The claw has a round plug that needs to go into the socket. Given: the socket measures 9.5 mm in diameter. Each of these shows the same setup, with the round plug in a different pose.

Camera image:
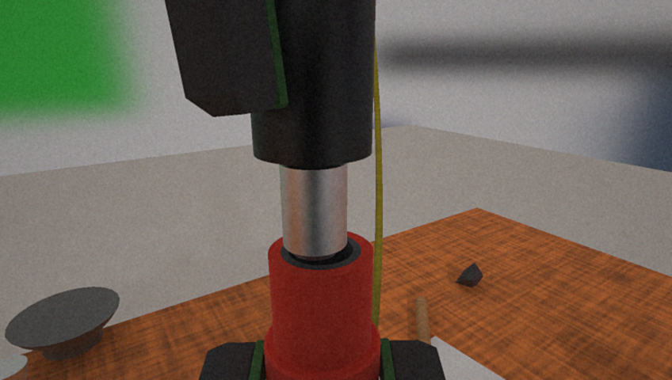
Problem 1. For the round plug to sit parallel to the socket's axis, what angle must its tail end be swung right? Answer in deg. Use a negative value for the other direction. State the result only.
0.0
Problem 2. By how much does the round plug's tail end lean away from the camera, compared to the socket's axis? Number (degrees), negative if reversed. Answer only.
0.0
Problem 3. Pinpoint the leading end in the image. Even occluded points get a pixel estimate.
(315, 249)
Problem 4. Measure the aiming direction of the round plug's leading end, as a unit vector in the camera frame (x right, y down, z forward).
[0.00, 0.95, 0.31]
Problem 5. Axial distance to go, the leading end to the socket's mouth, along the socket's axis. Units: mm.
1.1 mm

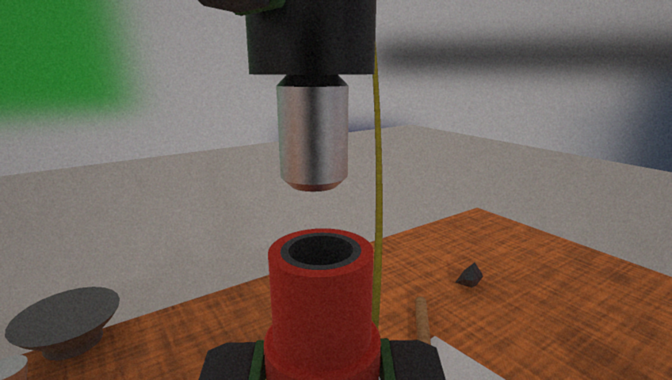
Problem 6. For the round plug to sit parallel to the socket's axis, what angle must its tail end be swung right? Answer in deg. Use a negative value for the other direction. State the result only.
-0.3
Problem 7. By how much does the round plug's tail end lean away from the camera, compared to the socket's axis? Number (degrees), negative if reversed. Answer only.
0.6
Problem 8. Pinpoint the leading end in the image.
(314, 184)
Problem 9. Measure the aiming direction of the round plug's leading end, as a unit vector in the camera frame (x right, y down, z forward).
[0.00, 0.95, 0.30]
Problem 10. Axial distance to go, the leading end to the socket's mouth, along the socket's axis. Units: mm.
10.6 mm

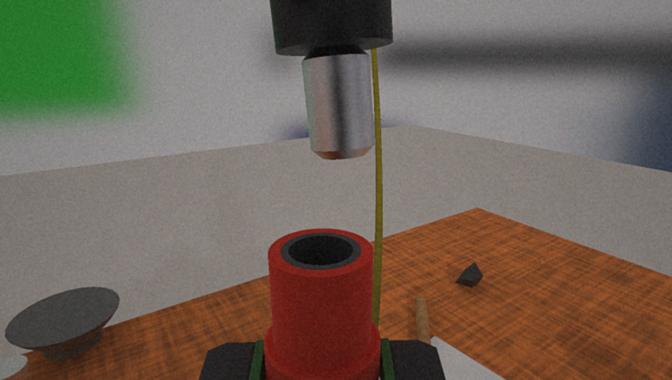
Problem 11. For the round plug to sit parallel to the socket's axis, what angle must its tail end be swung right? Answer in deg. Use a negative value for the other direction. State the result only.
4.8
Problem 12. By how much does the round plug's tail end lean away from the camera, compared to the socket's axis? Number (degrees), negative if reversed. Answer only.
4.3
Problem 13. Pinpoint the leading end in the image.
(343, 155)
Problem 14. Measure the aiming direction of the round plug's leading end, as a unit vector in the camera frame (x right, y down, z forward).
[0.09, 0.97, 0.24]
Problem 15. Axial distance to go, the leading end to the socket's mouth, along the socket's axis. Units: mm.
13.8 mm

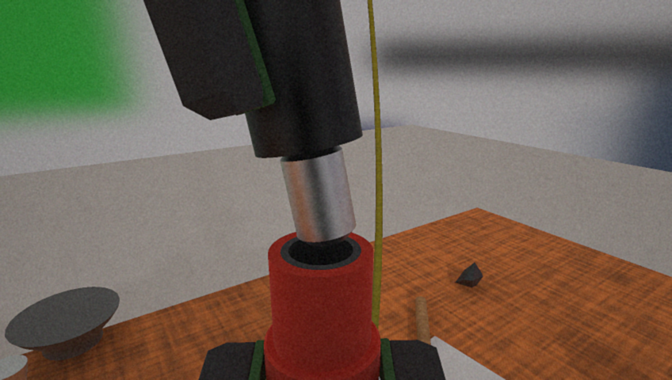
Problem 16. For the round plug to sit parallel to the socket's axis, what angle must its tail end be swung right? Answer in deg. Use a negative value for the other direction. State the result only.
10.2
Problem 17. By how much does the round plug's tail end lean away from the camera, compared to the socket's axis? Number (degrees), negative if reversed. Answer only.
3.7
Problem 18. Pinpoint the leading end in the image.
(328, 237)
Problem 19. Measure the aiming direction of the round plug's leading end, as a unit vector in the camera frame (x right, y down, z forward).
[0.18, 0.95, 0.25]
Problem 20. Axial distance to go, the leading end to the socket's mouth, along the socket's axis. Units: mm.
1.4 mm

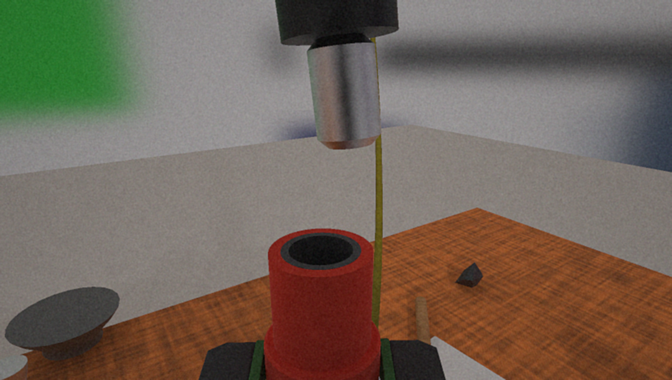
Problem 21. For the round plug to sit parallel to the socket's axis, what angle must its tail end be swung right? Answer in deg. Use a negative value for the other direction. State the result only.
5.9
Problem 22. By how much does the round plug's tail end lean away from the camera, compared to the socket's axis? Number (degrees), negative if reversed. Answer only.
2.4
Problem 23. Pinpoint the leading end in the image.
(350, 145)
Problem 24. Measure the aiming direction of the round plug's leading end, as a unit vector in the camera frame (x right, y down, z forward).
[0.11, 0.96, 0.27]
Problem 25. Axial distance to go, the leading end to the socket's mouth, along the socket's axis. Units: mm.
15.1 mm

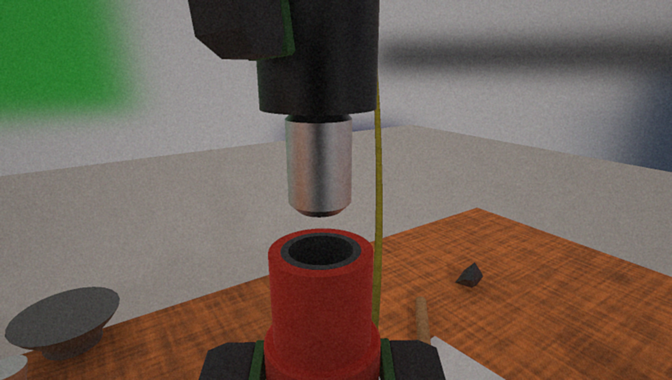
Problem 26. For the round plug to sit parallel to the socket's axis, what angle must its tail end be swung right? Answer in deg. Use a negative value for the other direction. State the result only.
0.0
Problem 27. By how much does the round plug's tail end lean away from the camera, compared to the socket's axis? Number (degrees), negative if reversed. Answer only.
0.0
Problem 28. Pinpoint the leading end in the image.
(320, 209)
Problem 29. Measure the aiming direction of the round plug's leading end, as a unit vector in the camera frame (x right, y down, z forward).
[0.00, 0.95, 0.31]
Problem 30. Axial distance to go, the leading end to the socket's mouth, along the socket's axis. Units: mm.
6.3 mm

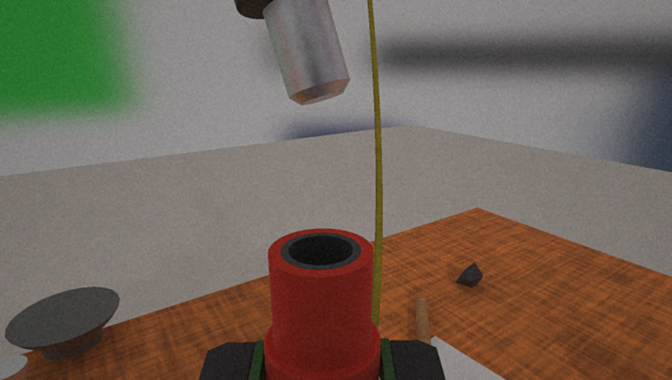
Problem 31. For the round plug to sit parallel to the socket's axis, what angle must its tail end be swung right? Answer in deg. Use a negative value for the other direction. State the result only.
15.8
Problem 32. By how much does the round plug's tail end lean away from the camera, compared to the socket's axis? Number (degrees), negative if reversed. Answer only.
10.9
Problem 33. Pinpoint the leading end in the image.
(322, 98)
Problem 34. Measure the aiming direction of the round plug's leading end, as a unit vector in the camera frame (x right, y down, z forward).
[0.28, 0.95, 0.13]
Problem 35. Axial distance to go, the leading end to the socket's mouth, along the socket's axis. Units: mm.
21.2 mm

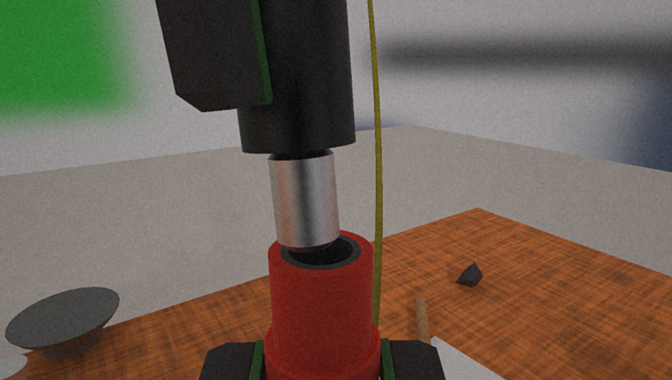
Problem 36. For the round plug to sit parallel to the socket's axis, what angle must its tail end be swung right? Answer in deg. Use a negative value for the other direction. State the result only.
3.9
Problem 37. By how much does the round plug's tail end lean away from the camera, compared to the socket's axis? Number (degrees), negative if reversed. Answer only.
5.6
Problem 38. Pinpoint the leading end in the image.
(309, 244)
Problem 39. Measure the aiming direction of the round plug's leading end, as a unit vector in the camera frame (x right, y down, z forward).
[0.08, 0.97, 0.22]
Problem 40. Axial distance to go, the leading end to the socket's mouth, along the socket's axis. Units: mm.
1.6 mm
